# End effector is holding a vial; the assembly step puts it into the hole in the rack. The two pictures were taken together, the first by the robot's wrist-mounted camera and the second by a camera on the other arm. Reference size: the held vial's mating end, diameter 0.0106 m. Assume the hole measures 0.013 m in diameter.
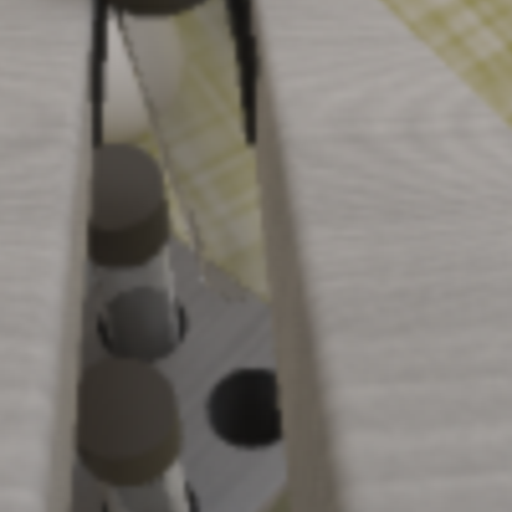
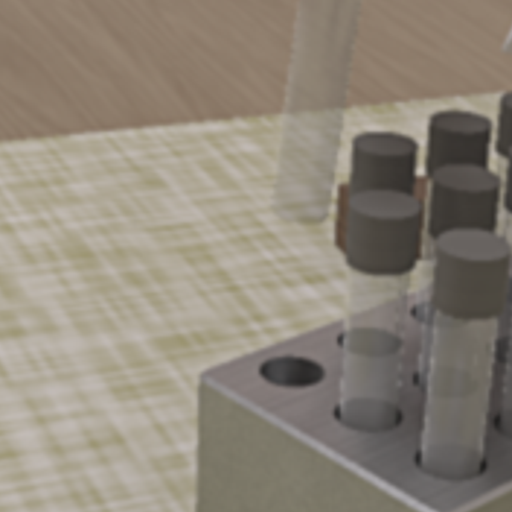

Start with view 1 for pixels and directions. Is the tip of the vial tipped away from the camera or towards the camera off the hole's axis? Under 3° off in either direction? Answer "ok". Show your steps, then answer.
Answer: Tip at (244, 265)
50 mm back along its center line: (184, 50)
If it were straight, that would be at (229, 28)
The difference has a component of 17.0 px towards the camera
At about 8.41 px/mm, that's 17.0 / 8.41 = 2.0 mm
Its tail end leans asin(2.0 / 50) = 2° that way, so its tip points away from the camera
Answer: ok
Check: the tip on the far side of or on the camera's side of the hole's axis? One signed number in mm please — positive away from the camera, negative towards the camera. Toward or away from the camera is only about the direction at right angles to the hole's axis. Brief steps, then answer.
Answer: View 1: tip at (244, 265), hole at (252, 408)
View 2: tip at (298, 214), hole at (292, 371)
Let g be the gap along the axis, d the offset away from view 1's camera, and s the offset to the right in view 1
s ≈ 0.1 mm
In view 1 it looks 18.0 mm out along the axis: 0.36 g + 0.93 d = 18.0
In view 2 it looks 28.4 mm out along the axis: 0.88 g - 0.47 d + 0.02 s = 28.4
Solving: g = 35.3 mm, d = 5.7 mm
Answer: 5.7
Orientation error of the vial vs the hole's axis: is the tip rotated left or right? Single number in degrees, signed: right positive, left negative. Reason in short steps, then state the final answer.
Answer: Tip at (244, 265)
50 mm back along its center line: (184, 50)
If it were straight, that would be at (229, 28)
The difference has a component of 45.3 px left
At about 10.63 px/mm, that's 45.3 / 10.63 = 4.3 mm
Its tail end leans asin(4.3 / 50) = 5° that way, so its tip points right
Answer: 5
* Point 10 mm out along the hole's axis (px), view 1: (250, 382)
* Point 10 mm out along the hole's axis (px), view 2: (294, 325)
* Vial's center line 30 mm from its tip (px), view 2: (322, 51)
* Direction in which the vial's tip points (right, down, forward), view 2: [-0.15, 0.88, 0.45]
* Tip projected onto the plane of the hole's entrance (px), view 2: (289, 385)
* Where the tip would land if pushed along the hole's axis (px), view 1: (250, 372)
